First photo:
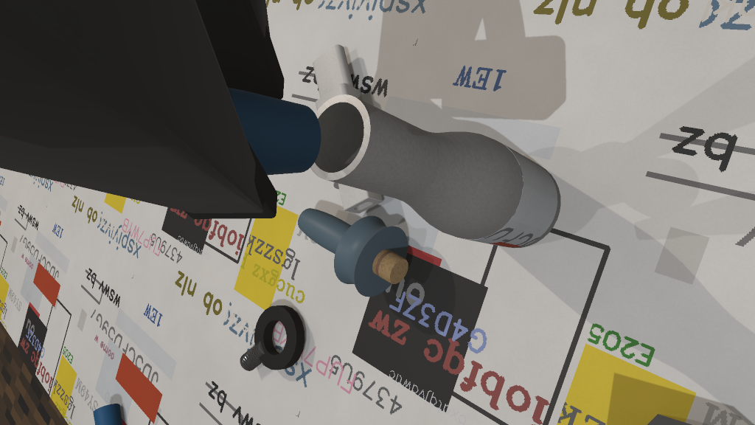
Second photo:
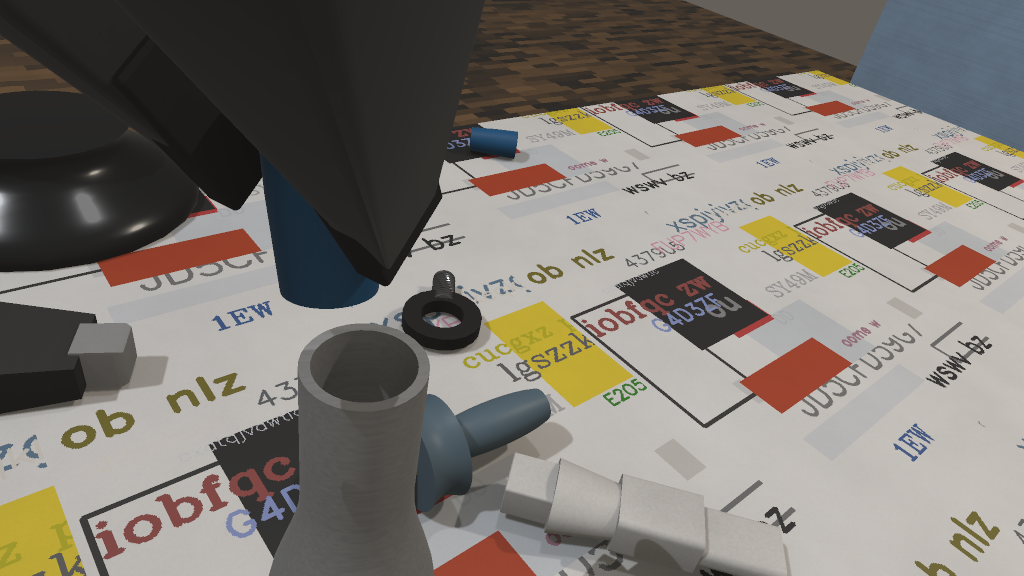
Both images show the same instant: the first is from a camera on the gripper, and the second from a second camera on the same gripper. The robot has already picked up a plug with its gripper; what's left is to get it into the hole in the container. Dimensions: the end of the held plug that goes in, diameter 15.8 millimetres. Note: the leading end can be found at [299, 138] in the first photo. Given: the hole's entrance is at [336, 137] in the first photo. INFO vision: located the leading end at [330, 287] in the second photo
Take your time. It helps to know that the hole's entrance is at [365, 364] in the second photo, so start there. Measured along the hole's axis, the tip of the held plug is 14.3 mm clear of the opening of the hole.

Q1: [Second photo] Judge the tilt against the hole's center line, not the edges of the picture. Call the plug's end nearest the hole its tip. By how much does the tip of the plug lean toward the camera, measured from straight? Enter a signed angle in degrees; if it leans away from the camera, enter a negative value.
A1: 11°

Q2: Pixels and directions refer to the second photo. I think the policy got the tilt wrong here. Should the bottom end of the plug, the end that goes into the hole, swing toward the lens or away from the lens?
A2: away

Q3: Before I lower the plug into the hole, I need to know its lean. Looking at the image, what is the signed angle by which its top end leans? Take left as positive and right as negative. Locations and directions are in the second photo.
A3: 3°

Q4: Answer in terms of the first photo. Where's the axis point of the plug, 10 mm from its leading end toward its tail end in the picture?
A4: [256, 135]

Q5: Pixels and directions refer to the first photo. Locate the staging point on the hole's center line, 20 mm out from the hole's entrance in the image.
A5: [268, 112]

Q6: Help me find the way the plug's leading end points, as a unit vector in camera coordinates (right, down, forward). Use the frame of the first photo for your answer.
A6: [0.69, -0.04, 0.72]

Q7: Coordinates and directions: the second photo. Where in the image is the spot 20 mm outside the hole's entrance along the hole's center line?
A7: [371, 257]

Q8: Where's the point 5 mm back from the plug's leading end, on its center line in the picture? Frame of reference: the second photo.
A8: [328, 254]

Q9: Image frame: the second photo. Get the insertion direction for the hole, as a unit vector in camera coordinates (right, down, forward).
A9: [-0.16, 0.81, 0.57]

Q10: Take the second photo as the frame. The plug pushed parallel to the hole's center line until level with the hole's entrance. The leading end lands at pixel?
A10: [328, 361]

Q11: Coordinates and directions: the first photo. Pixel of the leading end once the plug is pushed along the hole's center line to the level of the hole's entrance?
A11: [345, 154]

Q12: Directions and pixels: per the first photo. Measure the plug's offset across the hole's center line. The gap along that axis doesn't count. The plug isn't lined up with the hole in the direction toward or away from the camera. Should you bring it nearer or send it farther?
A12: Farther

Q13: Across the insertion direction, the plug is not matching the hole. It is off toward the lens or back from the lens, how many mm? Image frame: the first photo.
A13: Toward the lens, 4.7 mm.
